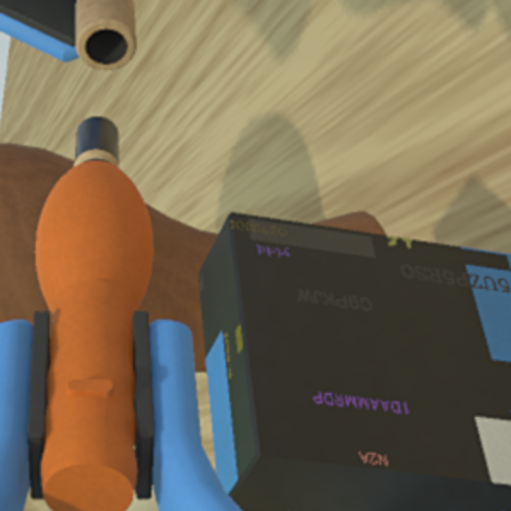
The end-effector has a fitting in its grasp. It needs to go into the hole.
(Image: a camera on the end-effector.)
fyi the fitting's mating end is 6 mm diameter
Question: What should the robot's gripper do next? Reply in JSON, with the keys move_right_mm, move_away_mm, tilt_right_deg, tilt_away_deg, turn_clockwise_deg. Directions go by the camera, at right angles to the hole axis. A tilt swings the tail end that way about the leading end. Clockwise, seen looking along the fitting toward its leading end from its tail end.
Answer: {"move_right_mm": 1.5, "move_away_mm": 0.1, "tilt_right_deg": 1, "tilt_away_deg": 3, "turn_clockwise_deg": 0}
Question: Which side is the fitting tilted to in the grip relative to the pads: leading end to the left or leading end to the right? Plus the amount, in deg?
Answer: 1.1° right
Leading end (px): (97, 132)
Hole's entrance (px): (106, 46)
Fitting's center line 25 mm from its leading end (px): (94, 245)
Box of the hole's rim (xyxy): [84, 28, 127, 64]
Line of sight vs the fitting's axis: 34.4°
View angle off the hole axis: 33.4°
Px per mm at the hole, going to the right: 6.4
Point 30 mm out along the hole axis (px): (108, 167)
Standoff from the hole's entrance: 22 mm
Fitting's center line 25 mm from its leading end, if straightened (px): (98, 253)
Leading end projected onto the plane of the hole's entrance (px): (96, 46)
